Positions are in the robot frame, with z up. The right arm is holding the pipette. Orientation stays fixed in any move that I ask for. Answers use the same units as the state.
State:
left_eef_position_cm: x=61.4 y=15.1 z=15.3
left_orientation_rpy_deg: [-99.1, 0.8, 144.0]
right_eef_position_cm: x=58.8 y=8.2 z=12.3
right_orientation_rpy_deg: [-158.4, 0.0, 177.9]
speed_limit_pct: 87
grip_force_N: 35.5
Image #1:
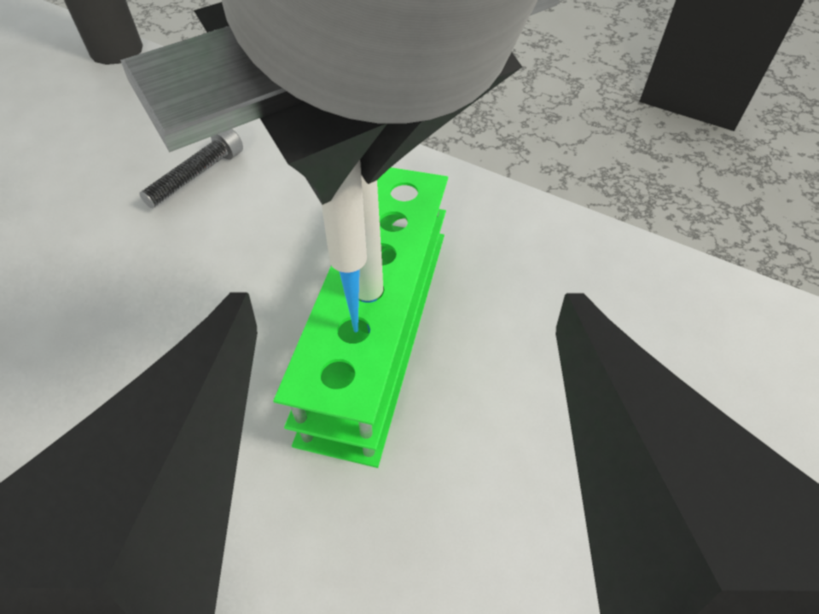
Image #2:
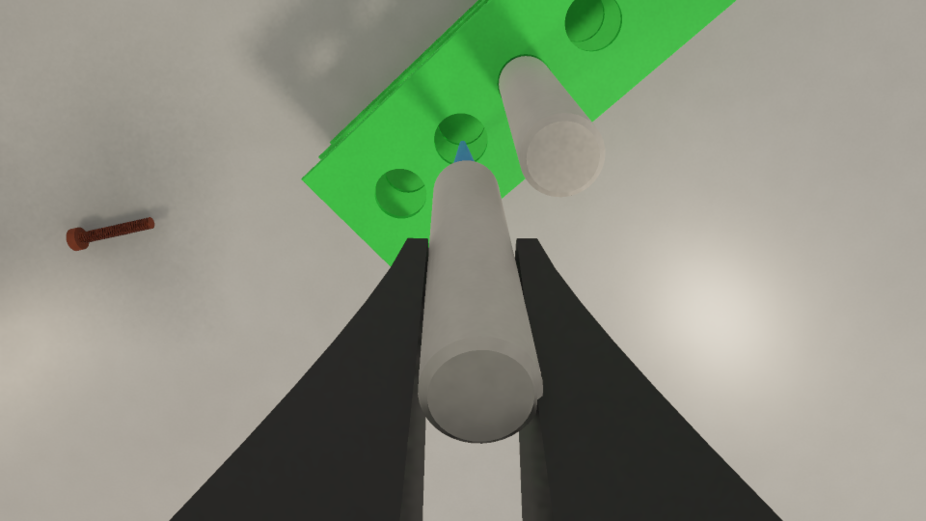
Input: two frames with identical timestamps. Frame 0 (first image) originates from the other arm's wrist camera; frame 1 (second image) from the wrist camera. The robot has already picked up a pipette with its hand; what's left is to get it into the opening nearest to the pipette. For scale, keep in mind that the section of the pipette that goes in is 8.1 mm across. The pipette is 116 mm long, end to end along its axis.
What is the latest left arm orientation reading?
[-99.1, 0.8, 144.0]
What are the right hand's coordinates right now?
x=58.8 y=8.2 z=12.3
